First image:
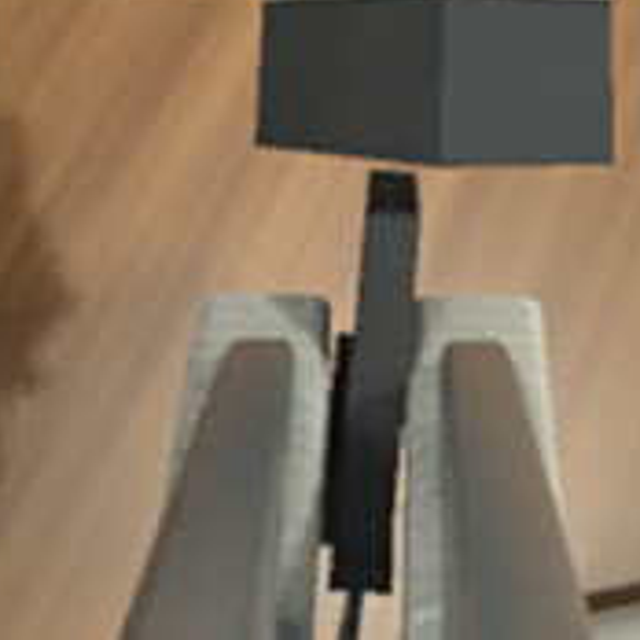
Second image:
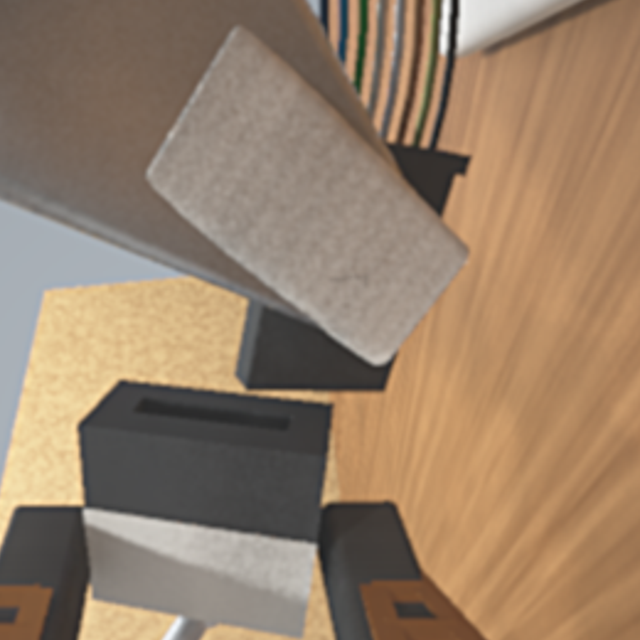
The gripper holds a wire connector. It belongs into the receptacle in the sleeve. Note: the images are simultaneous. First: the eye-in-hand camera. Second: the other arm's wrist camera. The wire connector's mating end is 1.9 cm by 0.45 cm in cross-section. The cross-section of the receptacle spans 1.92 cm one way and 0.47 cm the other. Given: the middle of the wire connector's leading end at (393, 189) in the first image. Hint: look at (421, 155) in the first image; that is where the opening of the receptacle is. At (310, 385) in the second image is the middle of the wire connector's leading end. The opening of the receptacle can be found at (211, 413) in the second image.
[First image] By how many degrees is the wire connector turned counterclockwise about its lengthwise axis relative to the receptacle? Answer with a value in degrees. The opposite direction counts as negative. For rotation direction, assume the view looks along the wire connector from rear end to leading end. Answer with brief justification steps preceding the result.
Across its leading end, its midline runs from (366, 187) to (420, 191)
Matched to the receptacle, that would run from (370, 190) to (416, 188)
So it's rolled about 30° counterclockwise
Final answer: +30
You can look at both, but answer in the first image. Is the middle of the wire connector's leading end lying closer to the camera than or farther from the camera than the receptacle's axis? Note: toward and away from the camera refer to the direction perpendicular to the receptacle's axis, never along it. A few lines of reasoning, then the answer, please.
The first image: leading end at (393, 189), receptacle at (421, 155)
The second image: leading end at (310, 385), receptacle at (211, 413)
Let g be the gap along the axis, d the offset away from the first image's camera, and s the offset to the right in the first image
s ≈ -2.2 mm
In the first image it looks 2.8 mm out along the axis: 1.0 g - 0.05 d = 2.8
In the second image it looks 12.0 mm across the axis (right is positive): 0.94 d - 0.33 s = 12.0
Solving: g = 3.4 mm, d = 12.0 mm
Final answer: farther
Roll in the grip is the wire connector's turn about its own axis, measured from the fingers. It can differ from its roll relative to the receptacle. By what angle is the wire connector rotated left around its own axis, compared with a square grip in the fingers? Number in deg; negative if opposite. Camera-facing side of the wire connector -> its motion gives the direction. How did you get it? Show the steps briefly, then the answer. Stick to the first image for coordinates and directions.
Across its leading end, its midline runs from (366, 187) to (420, 191)
Square in the fingers, that would run from (366, 187) to (420, 191)
So it's rolled about 0°
Final answer: 0
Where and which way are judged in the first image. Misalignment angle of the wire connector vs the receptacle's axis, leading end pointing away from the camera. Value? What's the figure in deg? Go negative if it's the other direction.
-6
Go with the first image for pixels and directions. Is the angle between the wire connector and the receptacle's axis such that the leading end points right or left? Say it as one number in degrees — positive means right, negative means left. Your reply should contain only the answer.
+4
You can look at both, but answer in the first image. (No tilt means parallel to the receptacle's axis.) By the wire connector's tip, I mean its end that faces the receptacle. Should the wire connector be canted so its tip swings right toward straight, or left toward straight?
Left
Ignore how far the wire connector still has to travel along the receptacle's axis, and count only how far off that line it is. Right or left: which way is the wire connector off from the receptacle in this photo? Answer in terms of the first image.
It's off to the left.
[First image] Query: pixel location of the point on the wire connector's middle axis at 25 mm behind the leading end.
(364, 508)
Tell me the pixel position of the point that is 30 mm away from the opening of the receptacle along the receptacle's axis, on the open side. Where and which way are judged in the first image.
(409, 593)
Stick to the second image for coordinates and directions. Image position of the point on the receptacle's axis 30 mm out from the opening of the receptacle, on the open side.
(220, 139)
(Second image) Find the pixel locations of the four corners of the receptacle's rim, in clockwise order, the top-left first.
(143, 397), (291, 414), (287, 431), (131, 412)
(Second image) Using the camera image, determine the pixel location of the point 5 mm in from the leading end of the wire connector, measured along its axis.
(320, 346)
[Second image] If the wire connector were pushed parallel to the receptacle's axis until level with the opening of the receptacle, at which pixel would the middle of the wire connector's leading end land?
(307, 410)
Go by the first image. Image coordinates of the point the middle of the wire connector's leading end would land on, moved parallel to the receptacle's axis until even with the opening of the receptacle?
(394, 147)
